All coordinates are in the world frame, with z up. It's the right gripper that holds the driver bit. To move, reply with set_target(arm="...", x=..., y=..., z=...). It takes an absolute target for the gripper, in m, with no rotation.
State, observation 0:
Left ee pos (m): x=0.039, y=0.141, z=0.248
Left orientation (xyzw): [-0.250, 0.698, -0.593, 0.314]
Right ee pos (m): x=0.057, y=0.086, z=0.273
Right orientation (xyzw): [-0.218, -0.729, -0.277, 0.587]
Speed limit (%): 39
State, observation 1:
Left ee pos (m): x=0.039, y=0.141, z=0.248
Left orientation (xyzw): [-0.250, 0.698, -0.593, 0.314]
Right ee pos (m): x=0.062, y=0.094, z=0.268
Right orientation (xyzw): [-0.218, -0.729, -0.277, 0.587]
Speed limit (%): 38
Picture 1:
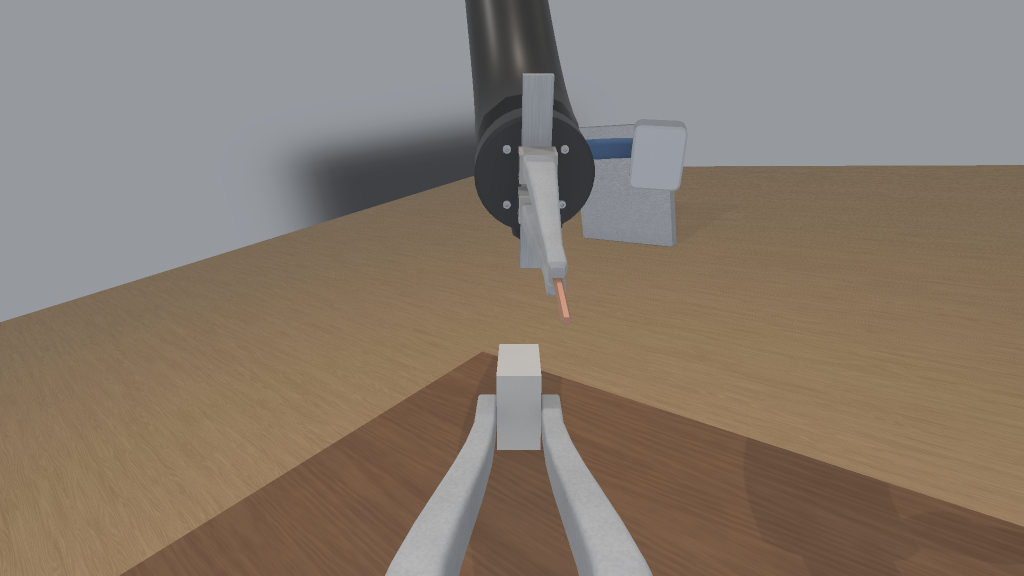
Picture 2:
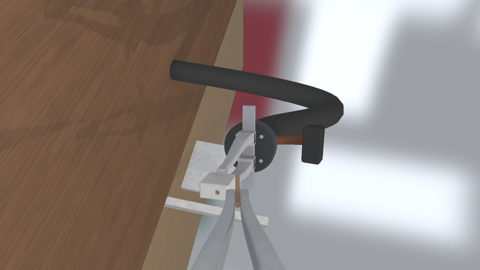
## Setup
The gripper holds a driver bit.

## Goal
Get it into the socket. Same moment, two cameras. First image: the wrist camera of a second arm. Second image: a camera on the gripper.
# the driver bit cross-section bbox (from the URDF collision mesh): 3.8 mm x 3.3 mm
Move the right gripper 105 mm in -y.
set_target(arm="right", x=0.062, y=-0.011, z=0.268)

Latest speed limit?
38%
